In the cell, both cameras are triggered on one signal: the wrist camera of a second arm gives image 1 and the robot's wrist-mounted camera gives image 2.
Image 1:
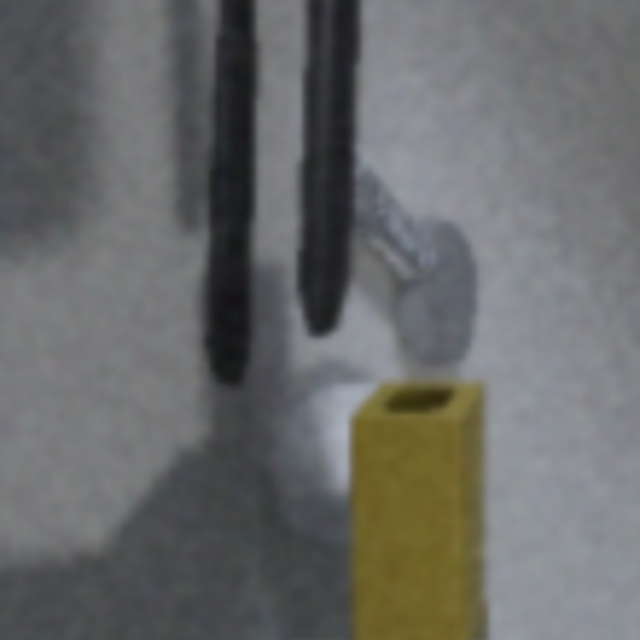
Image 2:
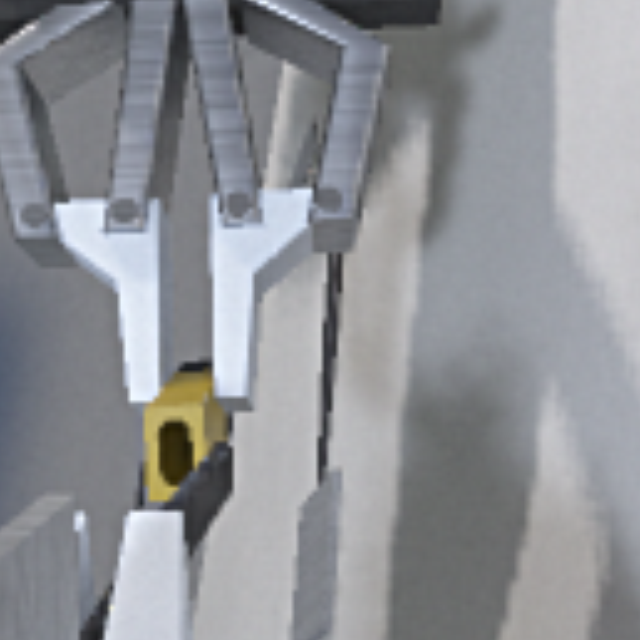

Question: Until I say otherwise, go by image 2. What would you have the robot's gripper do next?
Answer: Swing the grasped spatula handle's back end 3 deg right, pivoting on its leading end. Move the grasped spatula handle 8.0 mm left. Then slide it straight in.
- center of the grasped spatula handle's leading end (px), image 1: [323, 331]
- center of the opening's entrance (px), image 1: [420, 398]
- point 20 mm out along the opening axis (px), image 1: [416, 150]
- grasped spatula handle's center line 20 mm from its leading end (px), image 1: [331, 83]
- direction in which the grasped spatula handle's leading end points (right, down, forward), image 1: [-0.06, 0.99, 0.11]
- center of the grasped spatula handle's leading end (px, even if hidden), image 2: [226, 464]
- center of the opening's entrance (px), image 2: [175, 452]
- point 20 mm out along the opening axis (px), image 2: [157, 483]
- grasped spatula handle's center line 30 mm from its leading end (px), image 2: [192, 511]
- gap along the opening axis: 5.3 mm
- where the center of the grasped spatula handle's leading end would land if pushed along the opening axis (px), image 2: [229, 456]
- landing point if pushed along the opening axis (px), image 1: [324, 396]
